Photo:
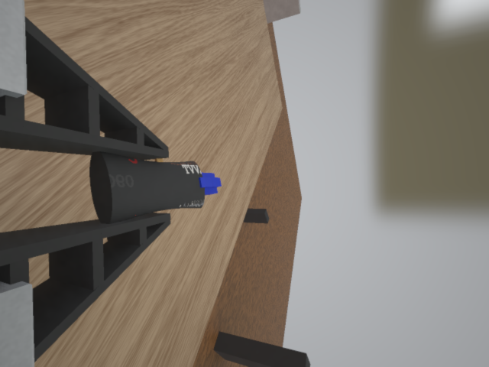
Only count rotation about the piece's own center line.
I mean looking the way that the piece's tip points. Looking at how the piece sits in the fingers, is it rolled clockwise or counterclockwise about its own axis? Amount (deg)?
Counterclockwise, 10°
